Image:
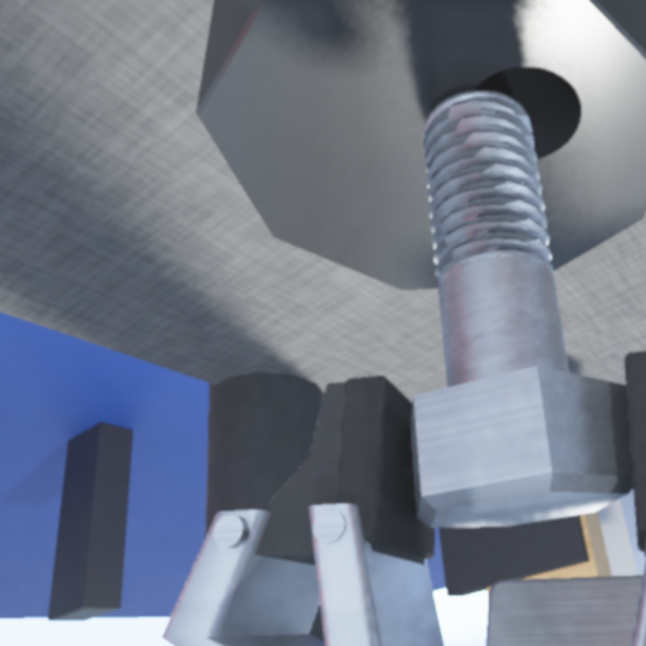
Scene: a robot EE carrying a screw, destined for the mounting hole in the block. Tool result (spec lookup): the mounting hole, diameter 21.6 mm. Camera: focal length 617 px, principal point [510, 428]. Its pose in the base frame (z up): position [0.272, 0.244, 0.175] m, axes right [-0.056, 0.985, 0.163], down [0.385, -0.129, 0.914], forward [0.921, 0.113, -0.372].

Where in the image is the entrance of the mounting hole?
[522, 118]
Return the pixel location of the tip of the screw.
[476, 131]
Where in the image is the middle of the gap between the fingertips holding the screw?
[517, 394]
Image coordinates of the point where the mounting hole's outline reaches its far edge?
[522, 161]
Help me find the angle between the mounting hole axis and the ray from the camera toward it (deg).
44.4°
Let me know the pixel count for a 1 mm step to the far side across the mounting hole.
4.4
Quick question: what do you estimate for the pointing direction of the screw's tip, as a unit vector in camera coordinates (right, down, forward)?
[-0.12, -0.96, 0.27]
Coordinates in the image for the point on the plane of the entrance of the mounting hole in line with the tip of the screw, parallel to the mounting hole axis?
[476, 116]
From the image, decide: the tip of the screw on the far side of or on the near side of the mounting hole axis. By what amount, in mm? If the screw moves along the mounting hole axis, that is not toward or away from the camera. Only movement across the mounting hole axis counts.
near side, 1 mm
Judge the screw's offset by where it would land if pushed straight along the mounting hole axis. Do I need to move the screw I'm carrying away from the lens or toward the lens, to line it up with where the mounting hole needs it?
I need to move it away from the lens.
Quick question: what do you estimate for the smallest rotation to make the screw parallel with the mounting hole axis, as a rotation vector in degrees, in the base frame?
[5, -3, -1]
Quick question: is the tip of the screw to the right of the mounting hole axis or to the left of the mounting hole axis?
left
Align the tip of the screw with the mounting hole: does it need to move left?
no
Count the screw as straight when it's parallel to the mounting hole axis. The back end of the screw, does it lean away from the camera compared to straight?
Yes
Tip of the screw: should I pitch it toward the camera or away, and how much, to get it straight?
Away, 3.4°
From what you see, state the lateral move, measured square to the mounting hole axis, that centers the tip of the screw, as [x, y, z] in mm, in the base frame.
[0.2, 8.4, 1.0]
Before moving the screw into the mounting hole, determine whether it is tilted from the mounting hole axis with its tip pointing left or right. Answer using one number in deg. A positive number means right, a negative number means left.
-4.4
